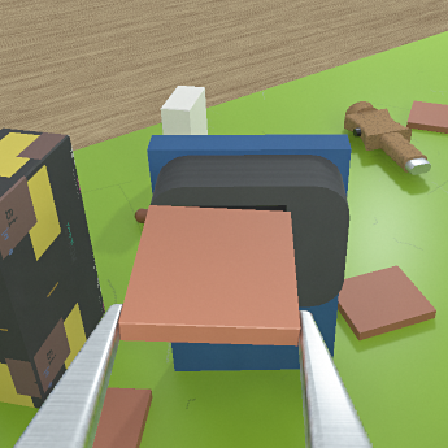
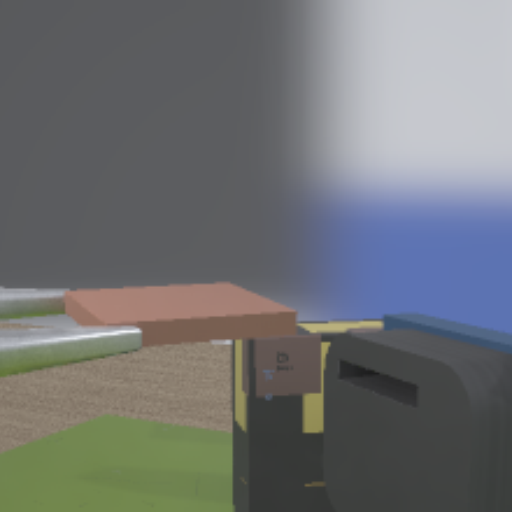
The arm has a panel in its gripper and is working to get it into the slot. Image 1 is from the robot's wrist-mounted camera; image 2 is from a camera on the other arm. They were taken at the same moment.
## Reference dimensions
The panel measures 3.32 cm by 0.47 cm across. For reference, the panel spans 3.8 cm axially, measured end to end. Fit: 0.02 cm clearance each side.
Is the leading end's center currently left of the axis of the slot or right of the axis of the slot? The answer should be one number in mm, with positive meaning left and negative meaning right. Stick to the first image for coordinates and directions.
2.4

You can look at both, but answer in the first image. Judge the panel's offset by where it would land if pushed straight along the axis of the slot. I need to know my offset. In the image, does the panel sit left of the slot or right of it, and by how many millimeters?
Left of it, 2.4 mm

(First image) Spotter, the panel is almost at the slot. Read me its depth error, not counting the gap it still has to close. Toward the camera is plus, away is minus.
+19.1 mm

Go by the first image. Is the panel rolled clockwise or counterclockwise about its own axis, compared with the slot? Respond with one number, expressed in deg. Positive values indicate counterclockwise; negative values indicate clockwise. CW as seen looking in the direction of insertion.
-4

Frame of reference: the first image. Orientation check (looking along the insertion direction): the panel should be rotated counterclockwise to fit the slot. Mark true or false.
True

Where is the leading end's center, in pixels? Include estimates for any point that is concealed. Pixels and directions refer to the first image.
[220, 216]

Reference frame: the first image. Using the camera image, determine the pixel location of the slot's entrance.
[229, 213]

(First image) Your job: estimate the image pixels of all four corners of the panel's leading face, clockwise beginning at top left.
[149, 204], [290, 211], [288, 227], [150, 220]

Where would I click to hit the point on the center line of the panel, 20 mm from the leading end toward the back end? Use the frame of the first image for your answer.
[215, 270]

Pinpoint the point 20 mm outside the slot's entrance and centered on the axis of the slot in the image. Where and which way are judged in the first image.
[226, 255]

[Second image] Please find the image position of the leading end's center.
[260, 306]

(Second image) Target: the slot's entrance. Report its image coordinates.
[375, 382]

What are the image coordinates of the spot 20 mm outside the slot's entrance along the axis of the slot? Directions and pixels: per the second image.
[298, 391]

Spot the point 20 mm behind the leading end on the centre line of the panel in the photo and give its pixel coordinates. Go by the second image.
[171, 312]

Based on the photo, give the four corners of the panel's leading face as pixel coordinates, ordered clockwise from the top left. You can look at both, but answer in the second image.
[229, 282], [297, 311], [296, 334], [229, 302]

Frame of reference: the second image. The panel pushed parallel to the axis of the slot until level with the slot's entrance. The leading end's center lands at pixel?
[376, 299]

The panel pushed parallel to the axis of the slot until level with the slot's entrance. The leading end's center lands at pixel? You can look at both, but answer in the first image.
[225, 156]
